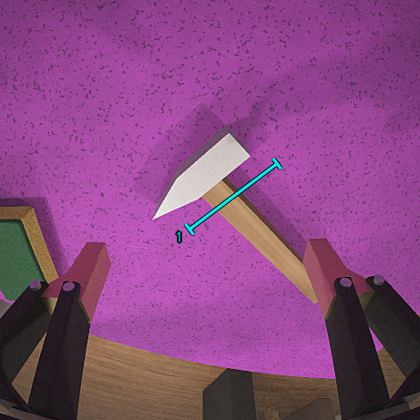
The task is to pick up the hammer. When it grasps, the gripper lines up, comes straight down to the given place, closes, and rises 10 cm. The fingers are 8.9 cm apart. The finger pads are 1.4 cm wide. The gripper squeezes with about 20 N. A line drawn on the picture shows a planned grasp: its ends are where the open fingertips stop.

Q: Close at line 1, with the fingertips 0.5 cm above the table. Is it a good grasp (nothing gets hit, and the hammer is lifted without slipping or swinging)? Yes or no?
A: Yes
